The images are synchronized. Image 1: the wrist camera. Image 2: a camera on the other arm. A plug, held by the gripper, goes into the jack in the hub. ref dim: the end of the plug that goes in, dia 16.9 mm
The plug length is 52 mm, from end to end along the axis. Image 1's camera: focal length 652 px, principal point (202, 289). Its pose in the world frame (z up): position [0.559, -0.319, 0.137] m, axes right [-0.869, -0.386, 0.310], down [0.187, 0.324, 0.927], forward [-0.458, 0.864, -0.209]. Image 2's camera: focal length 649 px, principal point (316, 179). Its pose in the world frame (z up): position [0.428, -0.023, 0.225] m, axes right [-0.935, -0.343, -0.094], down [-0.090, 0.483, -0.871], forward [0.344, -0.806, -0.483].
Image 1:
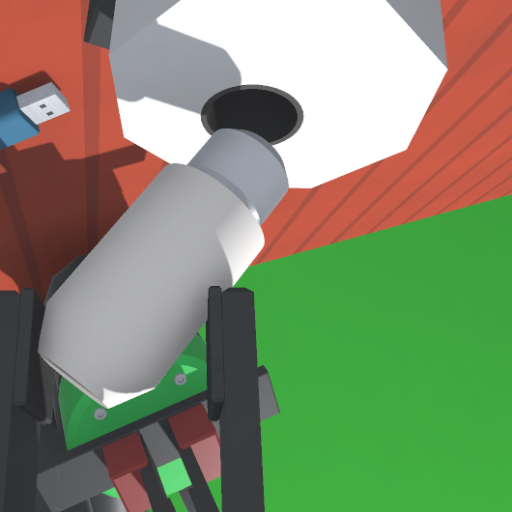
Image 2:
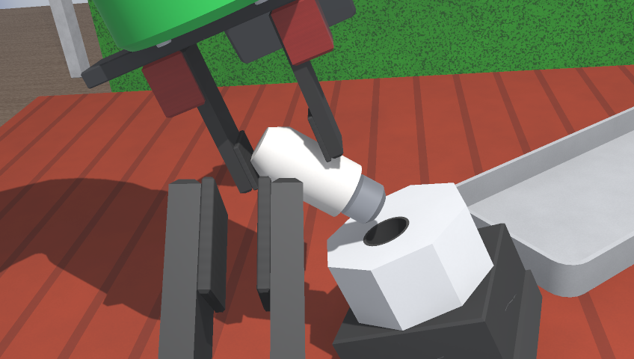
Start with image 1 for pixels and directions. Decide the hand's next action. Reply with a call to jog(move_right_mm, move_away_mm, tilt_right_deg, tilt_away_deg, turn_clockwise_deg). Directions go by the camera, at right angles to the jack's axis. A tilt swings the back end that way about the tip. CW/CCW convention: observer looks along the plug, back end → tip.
jog(-1.2, 2.2, 34, 1, 0)
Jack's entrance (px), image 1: (251, 118)
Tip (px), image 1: (257, 154)
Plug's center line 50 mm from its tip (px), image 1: (79, 371)
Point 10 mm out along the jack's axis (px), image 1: (250, 163)
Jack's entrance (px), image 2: (386, 231)
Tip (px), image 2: (377, 207)
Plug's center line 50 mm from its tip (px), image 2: (263, 146)
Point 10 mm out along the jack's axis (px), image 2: (375, 209)
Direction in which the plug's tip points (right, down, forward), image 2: [0.87, 0.46, 0.19]
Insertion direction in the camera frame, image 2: [0.45, 0.84, 0.31]
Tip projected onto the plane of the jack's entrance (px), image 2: (387, 227)
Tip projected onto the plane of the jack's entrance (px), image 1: (258, 111)
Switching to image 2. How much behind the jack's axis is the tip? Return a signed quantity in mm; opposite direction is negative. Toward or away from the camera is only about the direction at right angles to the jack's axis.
2.2
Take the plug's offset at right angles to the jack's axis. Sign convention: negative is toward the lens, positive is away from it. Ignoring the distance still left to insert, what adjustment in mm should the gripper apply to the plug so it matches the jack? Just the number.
-2.2
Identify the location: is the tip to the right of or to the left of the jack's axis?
Right
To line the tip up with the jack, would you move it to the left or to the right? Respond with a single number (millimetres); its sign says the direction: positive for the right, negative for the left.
-1.3
